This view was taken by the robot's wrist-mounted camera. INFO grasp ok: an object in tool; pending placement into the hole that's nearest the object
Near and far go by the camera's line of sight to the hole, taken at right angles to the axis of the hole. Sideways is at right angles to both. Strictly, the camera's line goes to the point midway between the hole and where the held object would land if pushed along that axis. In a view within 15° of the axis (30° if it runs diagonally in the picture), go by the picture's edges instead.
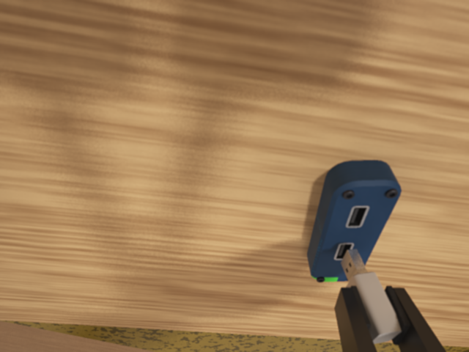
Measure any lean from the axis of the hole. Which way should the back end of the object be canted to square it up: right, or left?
It should be canted left.
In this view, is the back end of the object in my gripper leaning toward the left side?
No
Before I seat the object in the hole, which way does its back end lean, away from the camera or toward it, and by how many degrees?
Away from the camera, by 6 degrees.
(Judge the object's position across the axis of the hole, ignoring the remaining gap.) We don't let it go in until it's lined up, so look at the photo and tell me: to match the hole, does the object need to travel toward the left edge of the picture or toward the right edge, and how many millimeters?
Toward the left edge, 1 mm
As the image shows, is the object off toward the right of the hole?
Yes
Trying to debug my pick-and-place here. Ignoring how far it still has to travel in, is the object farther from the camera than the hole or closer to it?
Closer
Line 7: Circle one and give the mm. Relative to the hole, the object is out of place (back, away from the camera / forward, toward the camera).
Forward, toward the camera, 5 mm
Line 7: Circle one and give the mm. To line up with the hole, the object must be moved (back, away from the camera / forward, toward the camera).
Back, away from the camera, 5 mm
